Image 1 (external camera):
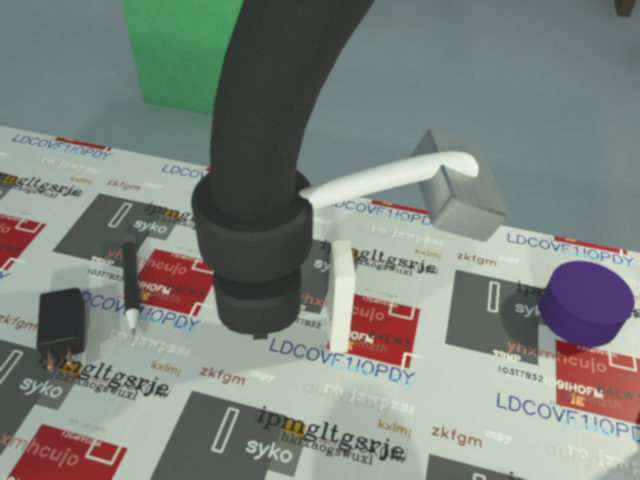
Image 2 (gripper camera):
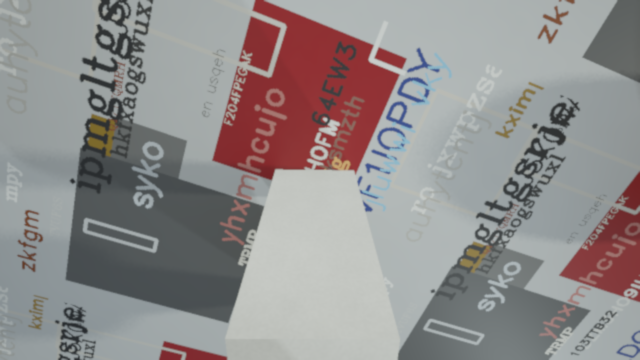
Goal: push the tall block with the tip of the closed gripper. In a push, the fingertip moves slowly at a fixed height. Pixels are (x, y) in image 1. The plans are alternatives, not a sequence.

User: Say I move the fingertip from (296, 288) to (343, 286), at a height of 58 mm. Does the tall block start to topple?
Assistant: Yes

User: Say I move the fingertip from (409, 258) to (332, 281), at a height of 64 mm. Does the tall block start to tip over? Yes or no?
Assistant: Yes
